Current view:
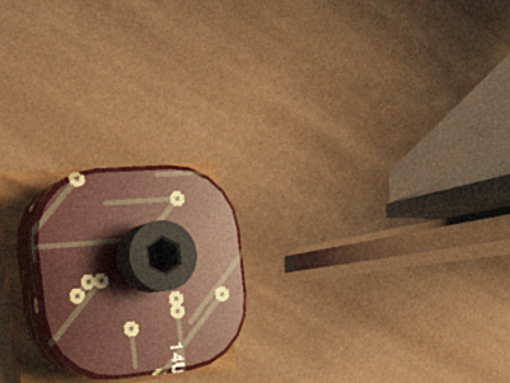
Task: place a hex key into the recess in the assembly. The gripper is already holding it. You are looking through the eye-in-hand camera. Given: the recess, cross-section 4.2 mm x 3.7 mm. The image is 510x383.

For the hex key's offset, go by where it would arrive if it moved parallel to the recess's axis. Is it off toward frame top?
No

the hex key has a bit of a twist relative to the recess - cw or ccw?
cw

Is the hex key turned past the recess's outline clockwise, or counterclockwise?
clockwise

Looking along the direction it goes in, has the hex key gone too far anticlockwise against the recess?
No

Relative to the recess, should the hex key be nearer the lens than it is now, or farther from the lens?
Nearer

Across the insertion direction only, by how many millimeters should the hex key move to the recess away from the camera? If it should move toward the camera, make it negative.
-8.1 mm

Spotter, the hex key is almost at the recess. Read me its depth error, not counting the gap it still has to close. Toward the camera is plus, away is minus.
-8.1 mm
